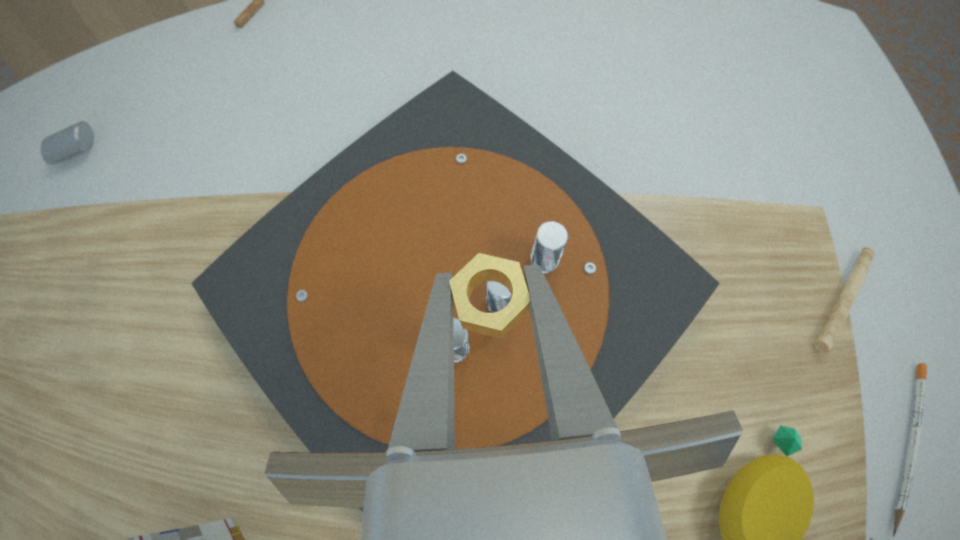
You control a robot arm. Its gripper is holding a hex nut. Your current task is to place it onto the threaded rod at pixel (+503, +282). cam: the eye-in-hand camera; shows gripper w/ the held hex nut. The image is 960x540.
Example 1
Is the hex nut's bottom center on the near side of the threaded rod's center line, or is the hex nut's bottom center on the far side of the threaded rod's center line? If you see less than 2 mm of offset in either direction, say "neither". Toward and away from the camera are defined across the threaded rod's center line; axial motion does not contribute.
near side
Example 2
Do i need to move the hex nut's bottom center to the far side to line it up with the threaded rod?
yes
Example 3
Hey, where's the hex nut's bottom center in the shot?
(490, 301)
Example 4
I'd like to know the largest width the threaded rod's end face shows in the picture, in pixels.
32 px
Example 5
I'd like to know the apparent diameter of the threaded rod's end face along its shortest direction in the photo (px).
30 px
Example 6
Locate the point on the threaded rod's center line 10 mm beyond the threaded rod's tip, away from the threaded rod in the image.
(504, 272)
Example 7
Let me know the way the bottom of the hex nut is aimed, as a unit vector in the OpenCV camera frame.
[0.05, 0.36, 0.93]
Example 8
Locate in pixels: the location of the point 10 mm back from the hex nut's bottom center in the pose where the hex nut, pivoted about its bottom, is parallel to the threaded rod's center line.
(491, 290)
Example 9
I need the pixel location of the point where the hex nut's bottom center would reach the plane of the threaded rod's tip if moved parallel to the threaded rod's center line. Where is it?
(489, 327)
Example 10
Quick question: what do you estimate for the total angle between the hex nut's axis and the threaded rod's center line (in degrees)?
2°
